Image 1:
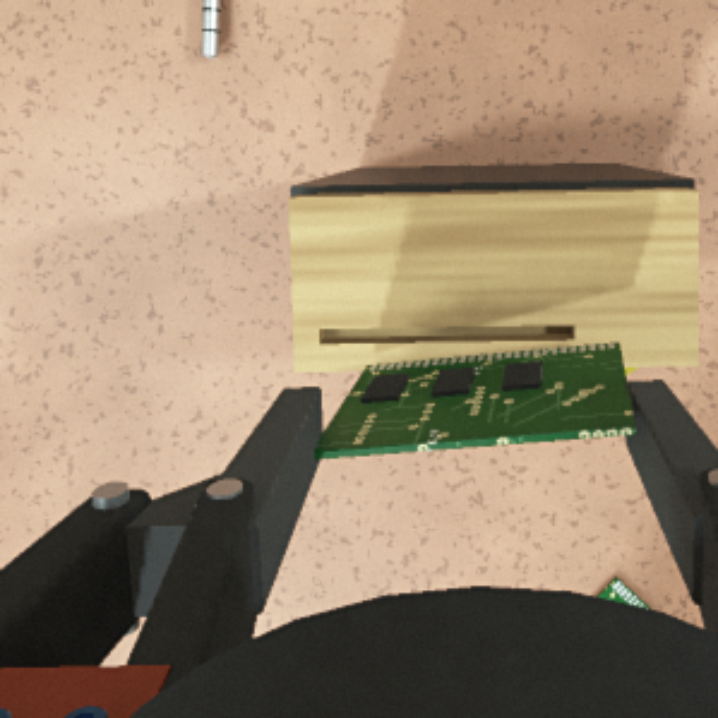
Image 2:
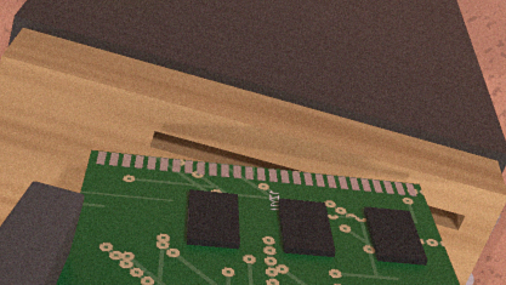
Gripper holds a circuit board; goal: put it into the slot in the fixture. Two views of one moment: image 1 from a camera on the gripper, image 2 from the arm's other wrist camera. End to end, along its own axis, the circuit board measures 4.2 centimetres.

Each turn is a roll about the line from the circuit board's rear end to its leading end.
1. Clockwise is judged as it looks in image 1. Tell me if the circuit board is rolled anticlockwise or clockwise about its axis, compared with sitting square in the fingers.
anticlockwise

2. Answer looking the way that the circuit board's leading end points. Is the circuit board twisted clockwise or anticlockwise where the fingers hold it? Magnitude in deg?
anticlockwise, 7°

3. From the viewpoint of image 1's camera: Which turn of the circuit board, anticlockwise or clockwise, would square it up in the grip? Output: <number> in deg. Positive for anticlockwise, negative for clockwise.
-7
